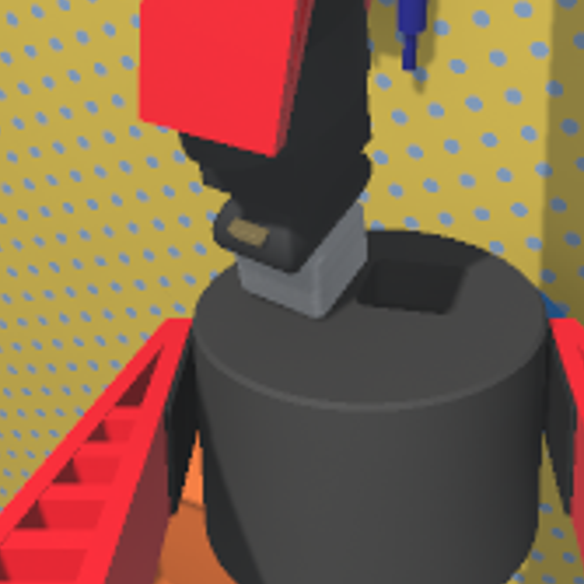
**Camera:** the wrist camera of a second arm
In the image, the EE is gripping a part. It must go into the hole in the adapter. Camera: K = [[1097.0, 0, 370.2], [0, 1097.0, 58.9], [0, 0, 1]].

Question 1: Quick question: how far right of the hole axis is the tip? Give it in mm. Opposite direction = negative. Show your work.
Tip at (305, 272), hole at (413, 285)
Gap along the axis ≈ 3.6 mm
Pushed straight in, it lands at (306, 291)
Its miss has a component of 107.3 px left
Scale that way ≈ 6.1 px/mm
Offset = 107.3 / 6.1 = 17.6 mm
=> -17.6
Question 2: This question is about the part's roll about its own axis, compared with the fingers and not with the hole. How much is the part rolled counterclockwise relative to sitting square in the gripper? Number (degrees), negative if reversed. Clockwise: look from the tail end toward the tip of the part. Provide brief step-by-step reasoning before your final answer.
Across its tip, its midline runs from (267, 257) to (345, 287)
Square in the fingers, that would run from (261, 267) to (351, 276)
So it's rolled about 19° clockwise
=> -19
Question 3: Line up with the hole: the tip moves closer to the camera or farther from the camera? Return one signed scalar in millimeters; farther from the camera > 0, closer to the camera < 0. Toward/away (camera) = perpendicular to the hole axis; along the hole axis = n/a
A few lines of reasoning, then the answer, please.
Tip at (305, 272), hole at (413, 285)
Gap along the axis ≈ 3.6 mm
Pushed straight in, it lands at (306, 291)
Its miss has a component of 4.7 px closer to the camera
Scale that way ≈ 2.98 px/mm
Offset = 4.7 / 2.98 = 1.6 mm
=> 1.6
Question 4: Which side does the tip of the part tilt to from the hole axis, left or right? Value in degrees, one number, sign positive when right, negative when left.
4
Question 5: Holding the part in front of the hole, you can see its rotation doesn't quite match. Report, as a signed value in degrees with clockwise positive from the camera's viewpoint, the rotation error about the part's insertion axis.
+17 degrees
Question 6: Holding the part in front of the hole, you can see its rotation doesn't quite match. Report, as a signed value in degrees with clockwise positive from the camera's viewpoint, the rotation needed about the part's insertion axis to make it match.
-17 degrees
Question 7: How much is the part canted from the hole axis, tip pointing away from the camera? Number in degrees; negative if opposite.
19
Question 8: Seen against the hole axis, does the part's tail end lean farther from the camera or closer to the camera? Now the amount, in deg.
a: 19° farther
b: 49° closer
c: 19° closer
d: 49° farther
c
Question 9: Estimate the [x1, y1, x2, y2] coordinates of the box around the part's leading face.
[241, 228, 369, 320]
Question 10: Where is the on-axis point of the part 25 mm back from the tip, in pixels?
(288, 154)
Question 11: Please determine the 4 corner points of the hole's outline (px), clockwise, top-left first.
(376, 258), (470, 267), (455, 316), (353, 304)
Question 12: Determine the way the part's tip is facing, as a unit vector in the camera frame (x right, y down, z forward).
[0.07, 0.81, 0.58]
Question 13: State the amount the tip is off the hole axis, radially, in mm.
17.7 mm
